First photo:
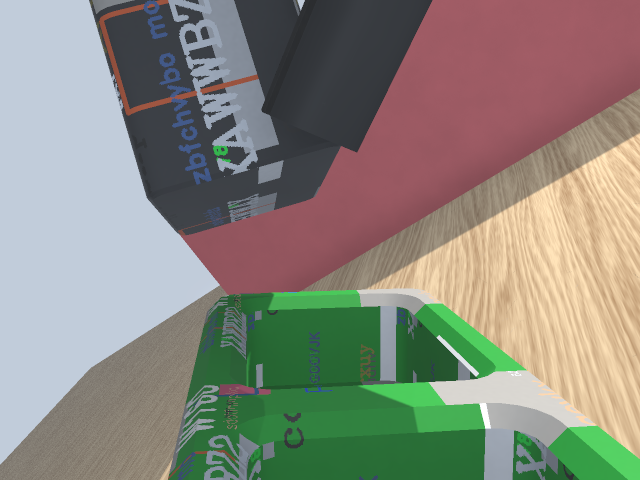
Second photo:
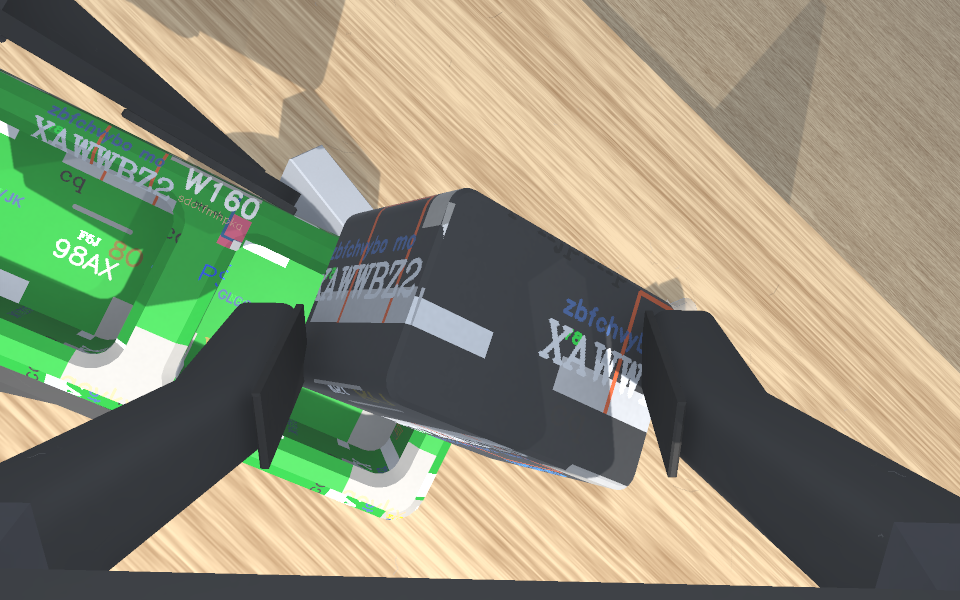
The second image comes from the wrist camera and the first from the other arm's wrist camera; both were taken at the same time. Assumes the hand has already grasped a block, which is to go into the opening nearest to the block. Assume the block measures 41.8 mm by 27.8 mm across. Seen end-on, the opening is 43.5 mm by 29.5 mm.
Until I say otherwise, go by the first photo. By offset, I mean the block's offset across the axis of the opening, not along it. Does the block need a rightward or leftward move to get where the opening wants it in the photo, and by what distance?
Rightward, 14.6 mm
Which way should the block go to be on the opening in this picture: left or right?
right
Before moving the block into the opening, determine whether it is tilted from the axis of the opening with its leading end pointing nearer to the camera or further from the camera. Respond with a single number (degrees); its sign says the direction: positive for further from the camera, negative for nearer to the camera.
-14
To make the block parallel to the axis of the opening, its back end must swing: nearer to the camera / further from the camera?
nearer
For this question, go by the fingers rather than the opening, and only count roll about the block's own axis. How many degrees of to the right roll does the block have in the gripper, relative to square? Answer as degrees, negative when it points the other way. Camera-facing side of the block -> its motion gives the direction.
-21
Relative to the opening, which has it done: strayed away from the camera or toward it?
away
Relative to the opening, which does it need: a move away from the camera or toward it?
toward
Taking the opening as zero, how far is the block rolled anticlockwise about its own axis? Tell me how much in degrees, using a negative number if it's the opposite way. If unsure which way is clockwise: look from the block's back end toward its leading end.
+2
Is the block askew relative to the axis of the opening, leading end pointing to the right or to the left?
right
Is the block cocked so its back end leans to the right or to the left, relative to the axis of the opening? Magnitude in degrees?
left, 16°
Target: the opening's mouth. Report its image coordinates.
x=343, y=329
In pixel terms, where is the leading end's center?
x=248, y=198
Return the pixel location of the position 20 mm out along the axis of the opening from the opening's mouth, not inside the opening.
x=342, y=198
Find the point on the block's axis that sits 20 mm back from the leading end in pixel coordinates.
x=214, y=84
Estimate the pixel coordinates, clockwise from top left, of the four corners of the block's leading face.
x=150, y=197, x=342, y=143, x=314, y=198, x=182, y=236
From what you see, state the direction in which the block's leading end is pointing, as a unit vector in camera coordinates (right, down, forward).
[0.30, 0.95, -0.09]
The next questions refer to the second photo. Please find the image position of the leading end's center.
x=429, y=341
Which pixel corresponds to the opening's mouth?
x=319, y=365
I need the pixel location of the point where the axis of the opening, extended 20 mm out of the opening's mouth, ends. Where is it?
x=325, y=390
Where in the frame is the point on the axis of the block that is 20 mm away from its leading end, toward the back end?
x=501, y=345
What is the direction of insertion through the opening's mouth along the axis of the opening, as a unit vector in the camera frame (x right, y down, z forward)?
[-0.24, -0.12, 0.96]
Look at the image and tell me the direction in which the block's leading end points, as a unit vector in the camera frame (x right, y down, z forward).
[-0.55, 0.02, 0.83]
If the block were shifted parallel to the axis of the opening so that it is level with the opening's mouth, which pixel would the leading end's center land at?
x=410, y=323
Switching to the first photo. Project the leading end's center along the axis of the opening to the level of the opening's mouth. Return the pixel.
x=251, y=313
